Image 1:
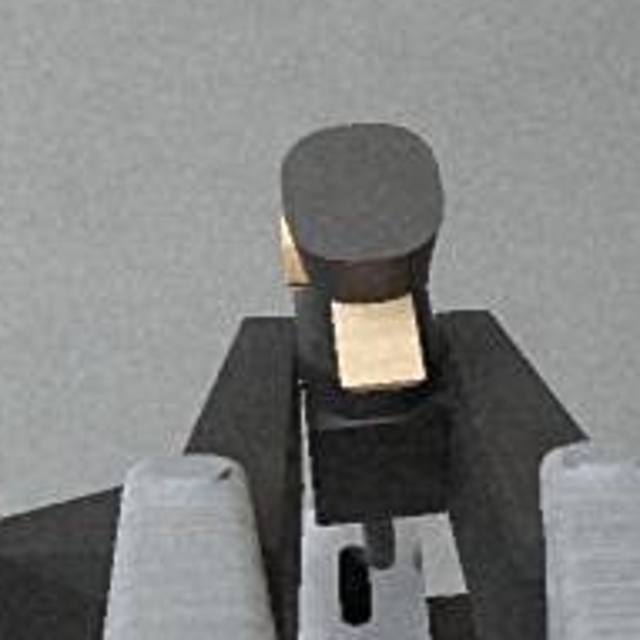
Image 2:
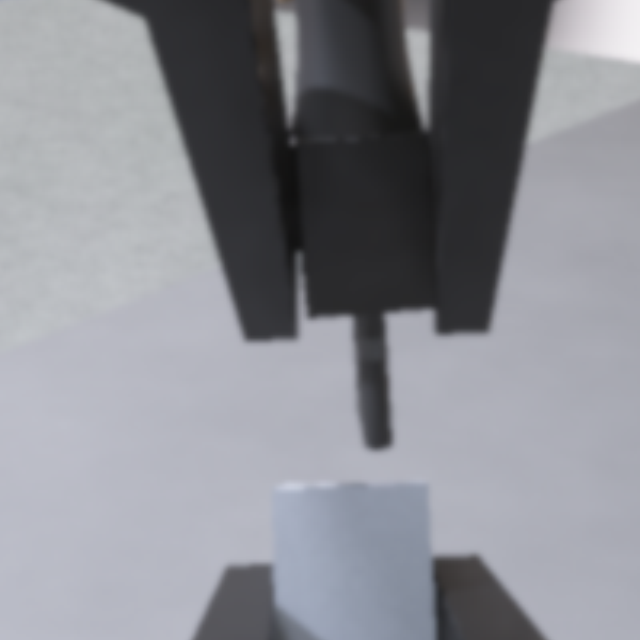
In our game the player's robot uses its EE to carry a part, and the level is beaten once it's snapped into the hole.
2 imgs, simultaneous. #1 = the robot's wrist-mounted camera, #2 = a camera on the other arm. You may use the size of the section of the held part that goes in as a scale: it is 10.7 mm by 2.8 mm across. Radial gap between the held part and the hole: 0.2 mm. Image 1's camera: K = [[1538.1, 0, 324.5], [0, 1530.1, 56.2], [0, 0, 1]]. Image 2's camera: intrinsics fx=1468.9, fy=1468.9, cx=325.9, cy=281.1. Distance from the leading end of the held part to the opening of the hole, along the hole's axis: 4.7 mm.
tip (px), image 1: (375, 522)
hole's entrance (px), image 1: (354, 584)
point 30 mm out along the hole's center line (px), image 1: (346, 325)
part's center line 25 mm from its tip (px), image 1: (369, 378)
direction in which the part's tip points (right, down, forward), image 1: [0.04, 0.71, 0.70]
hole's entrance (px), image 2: (352, 484)
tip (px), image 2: (375, 432)
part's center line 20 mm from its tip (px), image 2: (362, 227)
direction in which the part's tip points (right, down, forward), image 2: [0.07, 0.97, 0.23]
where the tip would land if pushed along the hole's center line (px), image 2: (377, 482)
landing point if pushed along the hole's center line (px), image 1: (376, 559)
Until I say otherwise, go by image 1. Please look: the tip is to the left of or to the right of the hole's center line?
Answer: right
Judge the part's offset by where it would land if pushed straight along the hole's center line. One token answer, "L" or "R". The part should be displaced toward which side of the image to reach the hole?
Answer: L
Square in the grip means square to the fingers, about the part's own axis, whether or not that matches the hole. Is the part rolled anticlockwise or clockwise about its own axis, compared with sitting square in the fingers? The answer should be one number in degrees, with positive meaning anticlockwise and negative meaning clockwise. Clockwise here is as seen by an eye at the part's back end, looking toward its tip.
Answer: 4
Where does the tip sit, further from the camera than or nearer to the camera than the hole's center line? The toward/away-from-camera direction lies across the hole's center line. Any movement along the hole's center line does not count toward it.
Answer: further
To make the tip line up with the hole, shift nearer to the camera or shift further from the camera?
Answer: nearer
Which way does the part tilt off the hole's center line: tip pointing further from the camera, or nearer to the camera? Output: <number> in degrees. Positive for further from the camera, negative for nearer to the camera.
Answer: 21
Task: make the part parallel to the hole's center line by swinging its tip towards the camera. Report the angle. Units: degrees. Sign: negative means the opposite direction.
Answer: 21
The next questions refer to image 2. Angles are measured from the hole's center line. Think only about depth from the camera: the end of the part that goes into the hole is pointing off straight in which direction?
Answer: Away from the camera
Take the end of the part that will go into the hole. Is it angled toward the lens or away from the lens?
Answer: Away from the lens
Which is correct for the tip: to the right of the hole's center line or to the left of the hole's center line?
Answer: right
